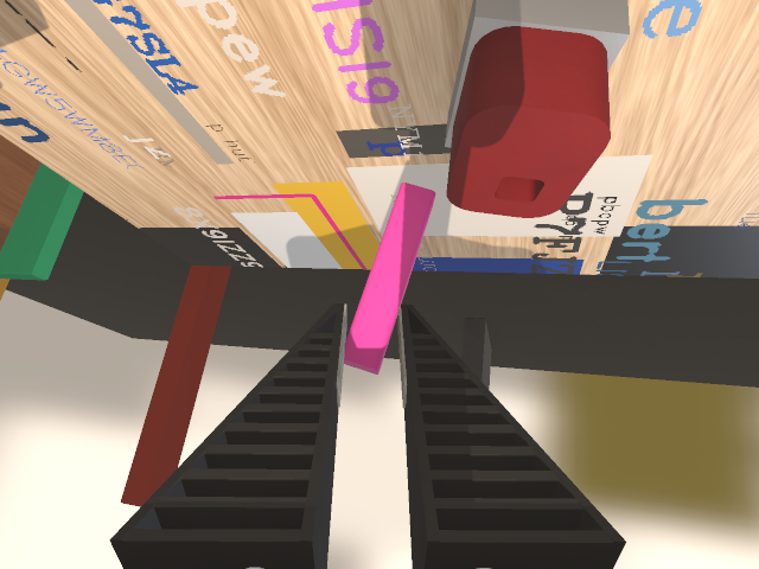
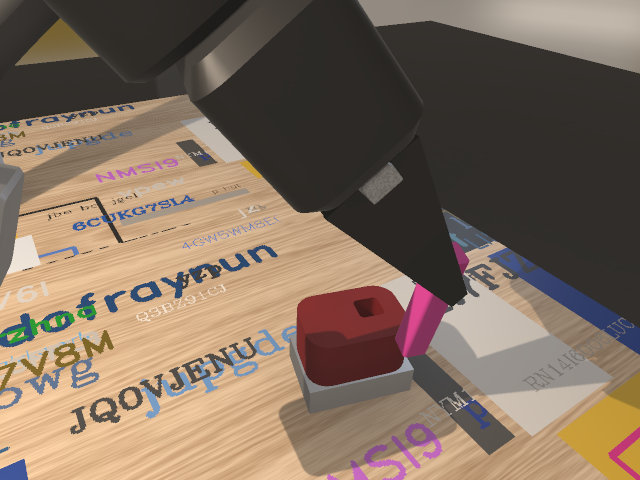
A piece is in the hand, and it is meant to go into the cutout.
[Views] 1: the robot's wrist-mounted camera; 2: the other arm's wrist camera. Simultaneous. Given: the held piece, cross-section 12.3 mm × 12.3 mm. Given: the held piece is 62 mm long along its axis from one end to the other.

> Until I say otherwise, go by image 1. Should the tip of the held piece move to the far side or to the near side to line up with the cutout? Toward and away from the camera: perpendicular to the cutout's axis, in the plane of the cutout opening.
near side

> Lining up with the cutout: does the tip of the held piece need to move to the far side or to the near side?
near side

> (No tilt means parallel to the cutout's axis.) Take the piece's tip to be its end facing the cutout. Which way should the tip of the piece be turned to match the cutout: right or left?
Left

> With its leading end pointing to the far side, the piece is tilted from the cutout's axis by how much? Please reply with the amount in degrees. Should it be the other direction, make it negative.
-2

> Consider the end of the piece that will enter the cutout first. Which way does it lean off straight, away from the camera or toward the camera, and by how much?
Toward the camera, 2°
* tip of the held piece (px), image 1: (417,194)
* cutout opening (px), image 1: (518,190)
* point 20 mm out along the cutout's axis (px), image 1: (516,244)
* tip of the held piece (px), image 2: (410,345)
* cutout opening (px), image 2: (368,307)
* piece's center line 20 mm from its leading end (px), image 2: (421,319)
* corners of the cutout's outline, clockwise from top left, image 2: (351,301), (375,296), (385,313), (361,318)
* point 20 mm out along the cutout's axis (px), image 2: (371,277)
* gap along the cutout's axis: 2 mm
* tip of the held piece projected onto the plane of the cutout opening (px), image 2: (409,347)
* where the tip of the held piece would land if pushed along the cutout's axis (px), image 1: (417,191)

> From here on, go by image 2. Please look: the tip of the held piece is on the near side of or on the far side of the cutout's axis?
near side

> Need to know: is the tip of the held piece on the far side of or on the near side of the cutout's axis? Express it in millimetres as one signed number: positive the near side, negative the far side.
24

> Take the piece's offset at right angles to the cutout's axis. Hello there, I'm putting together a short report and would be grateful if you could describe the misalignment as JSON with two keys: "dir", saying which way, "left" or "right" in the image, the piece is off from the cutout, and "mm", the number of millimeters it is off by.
{"dir": "right", "mm": 23}

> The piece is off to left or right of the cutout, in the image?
Right

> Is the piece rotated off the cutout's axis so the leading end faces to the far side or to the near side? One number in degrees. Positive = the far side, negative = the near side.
7
